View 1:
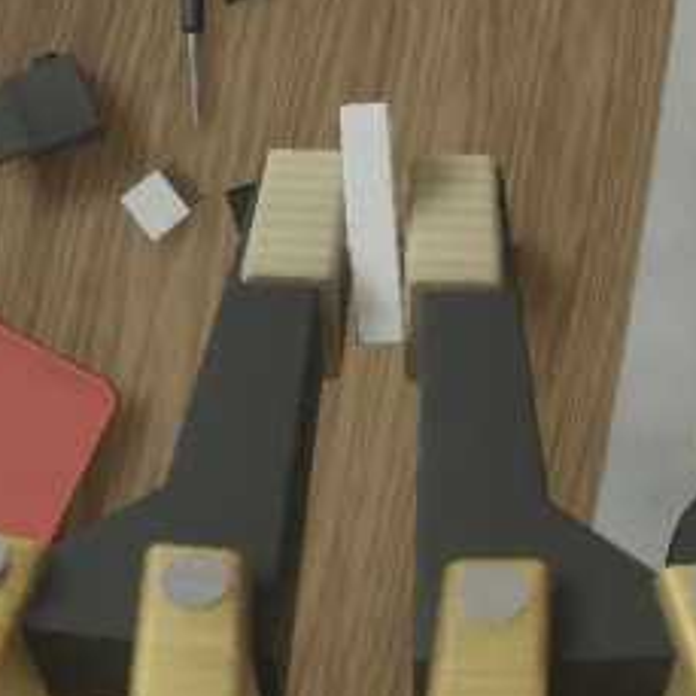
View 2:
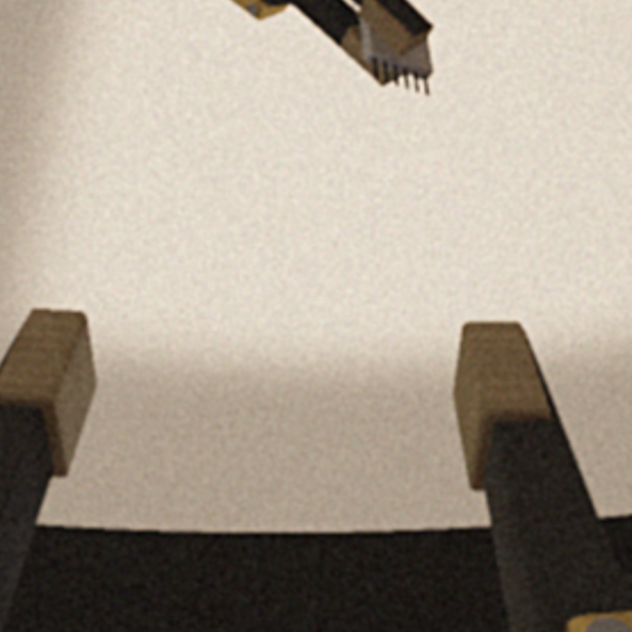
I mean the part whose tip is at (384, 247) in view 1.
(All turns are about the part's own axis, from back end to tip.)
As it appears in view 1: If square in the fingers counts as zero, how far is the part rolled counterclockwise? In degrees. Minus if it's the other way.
6

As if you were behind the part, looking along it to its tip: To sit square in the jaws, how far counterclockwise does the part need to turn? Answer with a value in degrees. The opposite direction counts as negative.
-6

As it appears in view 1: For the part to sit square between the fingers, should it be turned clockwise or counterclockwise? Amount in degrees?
Clockwise, 6 degrees
